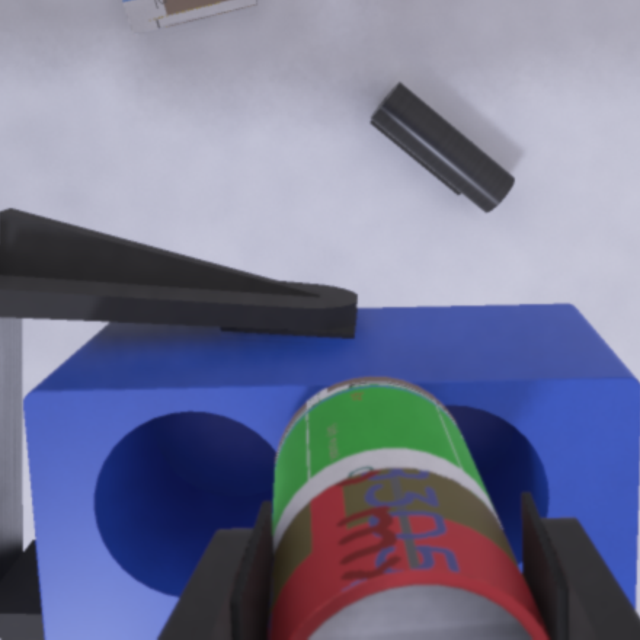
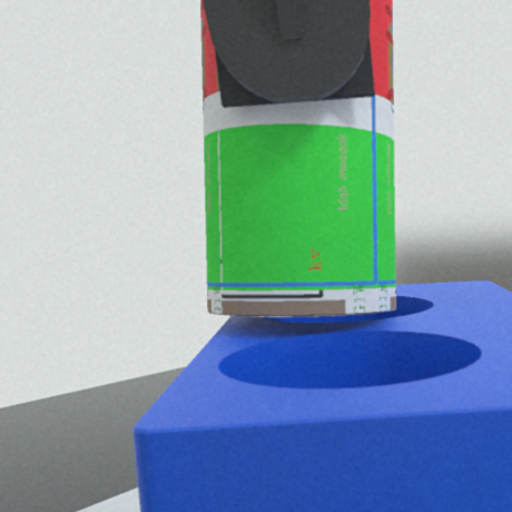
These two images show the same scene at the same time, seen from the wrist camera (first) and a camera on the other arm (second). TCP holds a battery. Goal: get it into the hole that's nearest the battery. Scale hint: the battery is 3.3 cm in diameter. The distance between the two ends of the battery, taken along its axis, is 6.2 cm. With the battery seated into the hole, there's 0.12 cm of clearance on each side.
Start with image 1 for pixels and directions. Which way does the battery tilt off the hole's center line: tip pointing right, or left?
left
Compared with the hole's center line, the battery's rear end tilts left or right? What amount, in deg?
right, 5°
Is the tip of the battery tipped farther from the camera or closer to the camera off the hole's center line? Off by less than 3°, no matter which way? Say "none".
none
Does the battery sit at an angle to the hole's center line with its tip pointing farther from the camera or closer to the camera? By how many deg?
closer, 2°
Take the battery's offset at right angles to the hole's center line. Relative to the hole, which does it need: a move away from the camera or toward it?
away
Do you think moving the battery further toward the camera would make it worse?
Yes
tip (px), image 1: x=371, y=466
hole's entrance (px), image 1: x=449, y=500
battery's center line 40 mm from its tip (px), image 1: x=395, y=598
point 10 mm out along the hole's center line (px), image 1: x=453, y=527
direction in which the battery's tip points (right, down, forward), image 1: [-0.12, -0.20, 0.97]
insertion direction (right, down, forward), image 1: [-0.02, -0.17, 0.98]
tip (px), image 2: x=303, y=311
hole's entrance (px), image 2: x=345, y=307
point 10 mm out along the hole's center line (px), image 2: x=342, y=256
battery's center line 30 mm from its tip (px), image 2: x=300, y=141
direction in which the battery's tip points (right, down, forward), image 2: [0.01, 1.00, 0.04]
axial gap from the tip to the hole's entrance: 1.6 mm
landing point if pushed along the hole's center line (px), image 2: x=304, y=320
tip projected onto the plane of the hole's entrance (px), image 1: x=371, y=462
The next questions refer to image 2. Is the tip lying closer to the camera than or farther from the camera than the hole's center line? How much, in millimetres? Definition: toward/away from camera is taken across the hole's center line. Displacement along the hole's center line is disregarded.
closer, 13.6 mm
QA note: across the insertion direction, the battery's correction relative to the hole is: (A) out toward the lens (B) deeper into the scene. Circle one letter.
B
